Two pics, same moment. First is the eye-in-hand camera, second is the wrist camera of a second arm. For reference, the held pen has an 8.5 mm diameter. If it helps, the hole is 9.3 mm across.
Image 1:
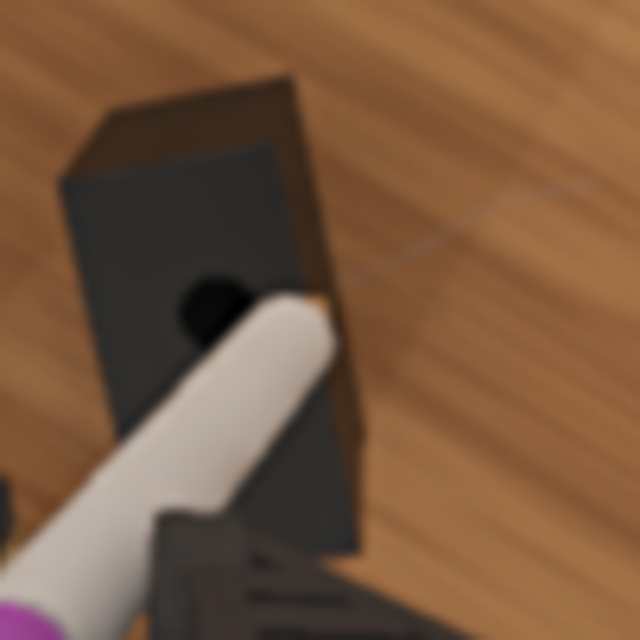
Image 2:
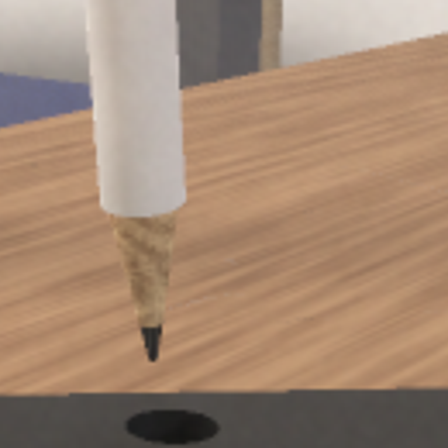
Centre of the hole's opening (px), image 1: (219, 314)
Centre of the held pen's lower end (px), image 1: (323, 299)
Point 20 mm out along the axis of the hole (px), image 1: (202, 374)
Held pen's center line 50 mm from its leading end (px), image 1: (208, 435)
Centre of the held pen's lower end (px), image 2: (153, 360)
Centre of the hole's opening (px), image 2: (172, 426)
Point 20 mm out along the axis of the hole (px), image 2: (177, 228)
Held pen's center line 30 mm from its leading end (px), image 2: (135, 85)
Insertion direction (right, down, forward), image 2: [0.01, 0.95, 0.30]
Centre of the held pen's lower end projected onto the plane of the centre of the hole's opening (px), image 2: (152, 385)
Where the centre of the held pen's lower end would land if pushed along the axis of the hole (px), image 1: (324, 291)
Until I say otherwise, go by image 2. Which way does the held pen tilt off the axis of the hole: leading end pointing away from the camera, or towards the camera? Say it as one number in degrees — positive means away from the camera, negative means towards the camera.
9
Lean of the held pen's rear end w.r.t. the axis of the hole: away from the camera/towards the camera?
Towards
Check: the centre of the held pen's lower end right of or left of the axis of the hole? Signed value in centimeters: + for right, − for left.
-0.2
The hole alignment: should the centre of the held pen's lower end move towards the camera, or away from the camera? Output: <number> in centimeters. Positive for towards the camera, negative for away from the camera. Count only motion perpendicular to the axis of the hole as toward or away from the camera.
1.2
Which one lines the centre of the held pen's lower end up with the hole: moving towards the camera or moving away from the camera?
Towards
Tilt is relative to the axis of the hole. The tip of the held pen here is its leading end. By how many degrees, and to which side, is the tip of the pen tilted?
4° to the right
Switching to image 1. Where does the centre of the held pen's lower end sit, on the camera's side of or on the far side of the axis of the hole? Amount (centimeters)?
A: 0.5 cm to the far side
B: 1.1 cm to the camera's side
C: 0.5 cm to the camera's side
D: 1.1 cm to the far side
C
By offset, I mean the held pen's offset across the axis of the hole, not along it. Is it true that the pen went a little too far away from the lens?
No
